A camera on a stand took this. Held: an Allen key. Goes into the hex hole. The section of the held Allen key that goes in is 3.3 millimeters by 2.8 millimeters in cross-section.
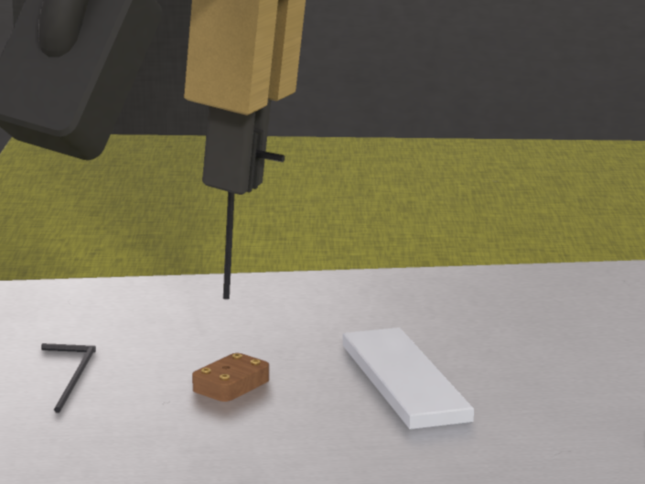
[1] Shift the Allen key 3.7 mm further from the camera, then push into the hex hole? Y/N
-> No. That move goes the wrong way. Tilt the Allen key's top 3° to the left, pivoting on its lower end. Twist it 12° clockwise, as seen from its top. Move the Allen key 3.7 mm nearer to the camera. Then slide it straight in.
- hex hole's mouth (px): [226, 367]
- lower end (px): [226, 298]
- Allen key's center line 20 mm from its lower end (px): [228, 253]
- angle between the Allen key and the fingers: 4°
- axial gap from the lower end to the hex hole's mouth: 29.9 mm
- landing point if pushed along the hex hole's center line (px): [226, 364]
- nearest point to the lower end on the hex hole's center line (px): [225, 301]
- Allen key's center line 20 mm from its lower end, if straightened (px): [225, 253]
